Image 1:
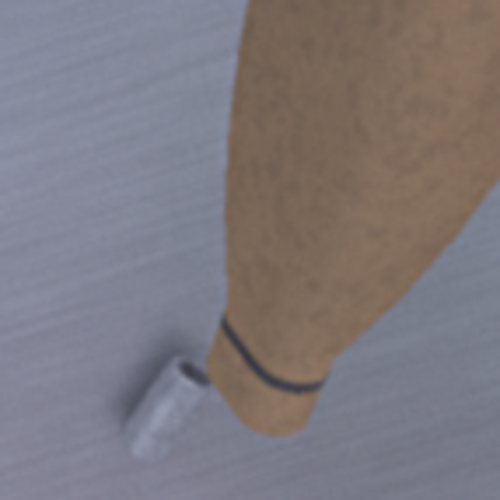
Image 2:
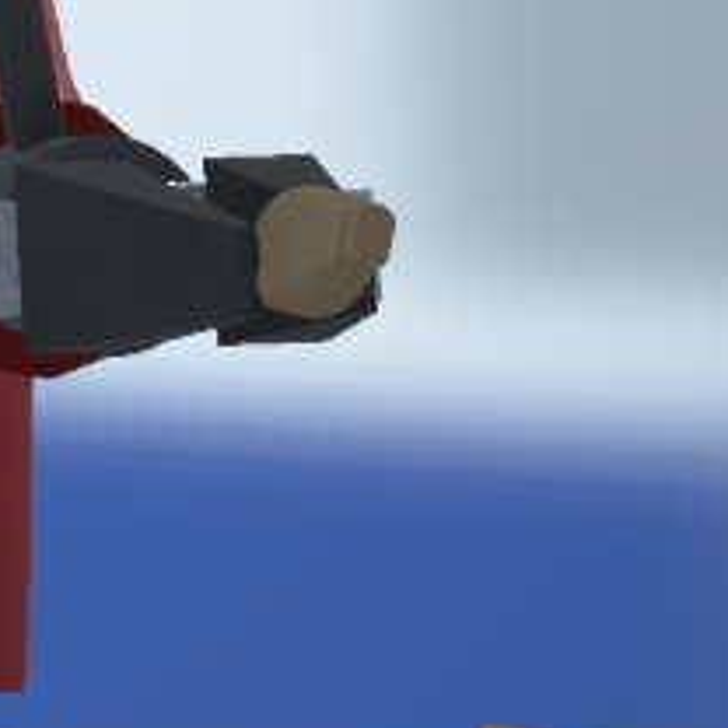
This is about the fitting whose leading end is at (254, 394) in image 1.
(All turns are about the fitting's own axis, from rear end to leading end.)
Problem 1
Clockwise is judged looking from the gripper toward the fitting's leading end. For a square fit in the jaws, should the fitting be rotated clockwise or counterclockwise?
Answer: clockwise
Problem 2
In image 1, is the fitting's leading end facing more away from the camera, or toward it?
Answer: away
